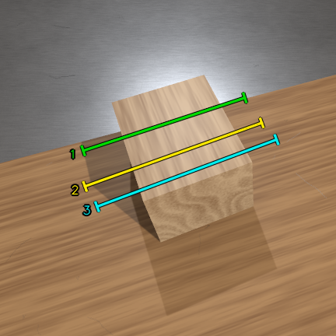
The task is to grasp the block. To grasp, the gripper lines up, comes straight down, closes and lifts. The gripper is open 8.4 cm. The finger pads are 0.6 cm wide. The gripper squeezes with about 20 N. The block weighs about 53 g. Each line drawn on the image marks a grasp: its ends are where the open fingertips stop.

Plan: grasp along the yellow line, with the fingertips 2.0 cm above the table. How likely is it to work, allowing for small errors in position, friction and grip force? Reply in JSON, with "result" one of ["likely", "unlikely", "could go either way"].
{"result": "likely"}
